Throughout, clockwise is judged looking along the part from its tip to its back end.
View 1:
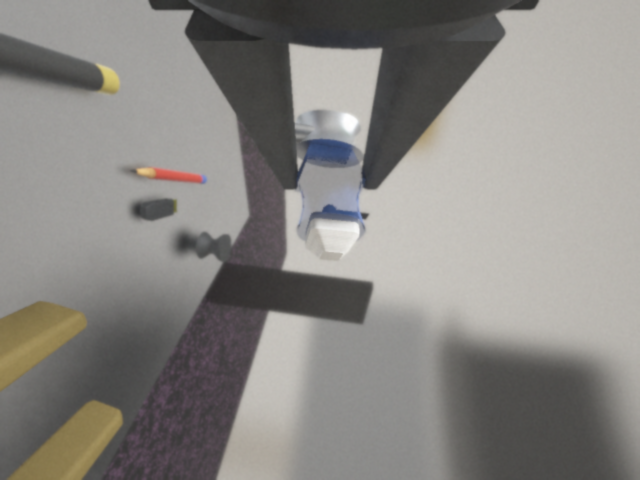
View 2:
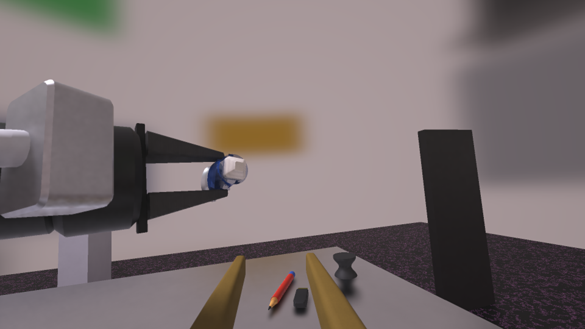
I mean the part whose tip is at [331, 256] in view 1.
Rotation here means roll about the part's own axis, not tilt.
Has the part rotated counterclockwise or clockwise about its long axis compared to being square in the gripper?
clockwise
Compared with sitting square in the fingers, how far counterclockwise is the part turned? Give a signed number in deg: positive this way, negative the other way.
-10
